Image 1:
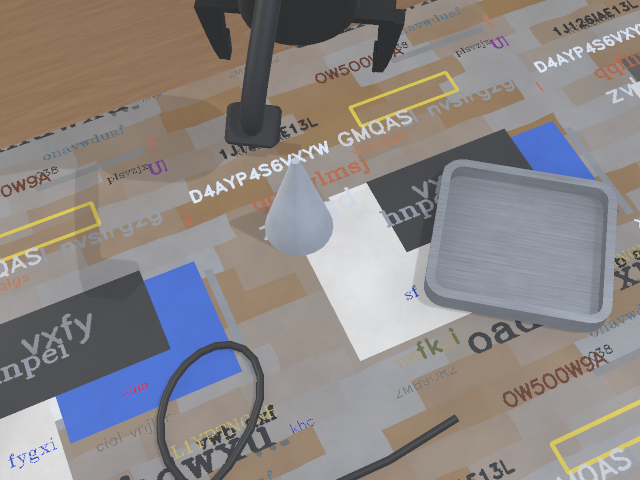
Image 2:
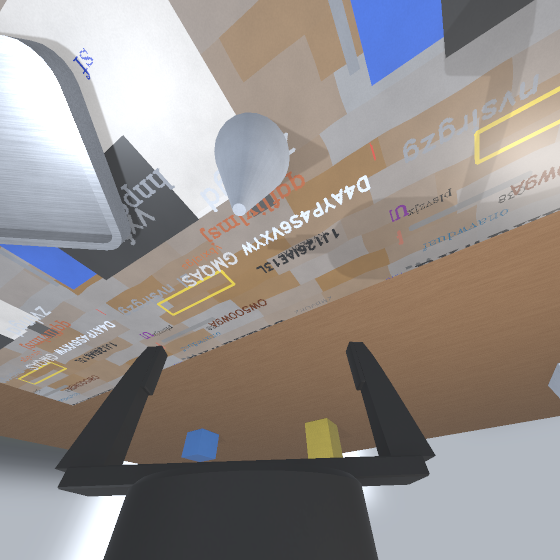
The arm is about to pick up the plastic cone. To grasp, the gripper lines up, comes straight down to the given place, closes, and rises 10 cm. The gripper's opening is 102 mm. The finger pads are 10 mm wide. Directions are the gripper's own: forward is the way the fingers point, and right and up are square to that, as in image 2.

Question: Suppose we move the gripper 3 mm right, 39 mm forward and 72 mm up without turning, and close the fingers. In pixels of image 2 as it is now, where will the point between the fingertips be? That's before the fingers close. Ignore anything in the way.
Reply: (258, 195)

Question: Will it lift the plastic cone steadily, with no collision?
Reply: Yes

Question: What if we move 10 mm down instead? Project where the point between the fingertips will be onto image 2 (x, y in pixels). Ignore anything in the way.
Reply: (258, 357)

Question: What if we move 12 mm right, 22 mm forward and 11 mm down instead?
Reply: (277, 328)

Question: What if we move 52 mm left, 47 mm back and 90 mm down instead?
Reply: (183, 488)

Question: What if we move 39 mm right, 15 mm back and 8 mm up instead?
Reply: (334, 364)
